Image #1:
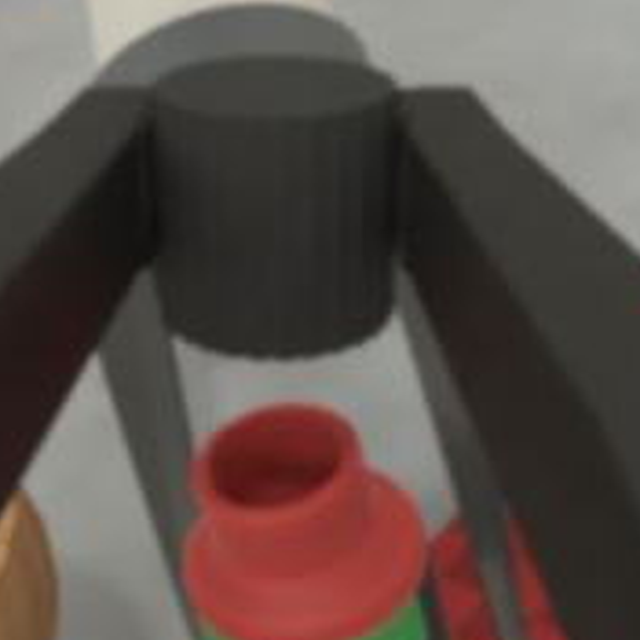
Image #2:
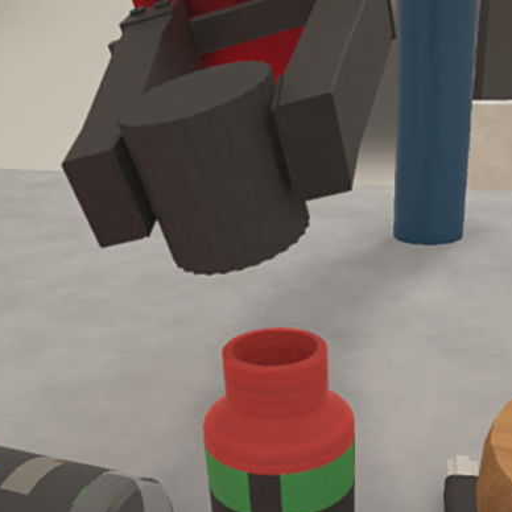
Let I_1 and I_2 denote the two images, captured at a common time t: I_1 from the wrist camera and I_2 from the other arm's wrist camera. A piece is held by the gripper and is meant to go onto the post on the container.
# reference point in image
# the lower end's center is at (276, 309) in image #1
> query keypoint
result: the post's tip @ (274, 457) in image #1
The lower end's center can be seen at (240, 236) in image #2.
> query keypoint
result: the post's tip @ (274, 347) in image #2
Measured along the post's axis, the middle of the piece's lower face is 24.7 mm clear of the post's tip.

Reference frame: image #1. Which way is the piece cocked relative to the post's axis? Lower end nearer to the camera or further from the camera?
Nearer
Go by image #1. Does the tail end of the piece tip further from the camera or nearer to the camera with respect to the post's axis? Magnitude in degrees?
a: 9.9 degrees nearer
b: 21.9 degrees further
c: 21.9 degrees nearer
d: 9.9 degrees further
d
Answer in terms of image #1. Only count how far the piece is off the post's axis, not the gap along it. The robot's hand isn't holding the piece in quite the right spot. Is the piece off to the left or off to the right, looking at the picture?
It's off to the right.
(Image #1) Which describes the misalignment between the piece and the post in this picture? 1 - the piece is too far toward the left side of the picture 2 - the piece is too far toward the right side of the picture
2
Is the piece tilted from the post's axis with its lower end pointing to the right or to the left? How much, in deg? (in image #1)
Left, 13.5 degrees
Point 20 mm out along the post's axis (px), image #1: (240, 346)
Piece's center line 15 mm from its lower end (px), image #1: (275, 195)
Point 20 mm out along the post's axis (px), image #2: (269, 258)
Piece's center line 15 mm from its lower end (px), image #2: (217, 166)
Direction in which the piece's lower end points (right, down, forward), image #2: [0.26, 0.75, 0.61]
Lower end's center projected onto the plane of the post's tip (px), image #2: (249, 347)
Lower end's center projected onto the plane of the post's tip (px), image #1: (316, 450)
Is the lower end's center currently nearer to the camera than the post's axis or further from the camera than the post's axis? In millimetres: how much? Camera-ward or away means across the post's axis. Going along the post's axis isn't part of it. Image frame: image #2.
Further, 0.6 mm
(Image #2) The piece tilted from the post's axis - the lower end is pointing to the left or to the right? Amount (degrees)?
Right, 13.1 degrees
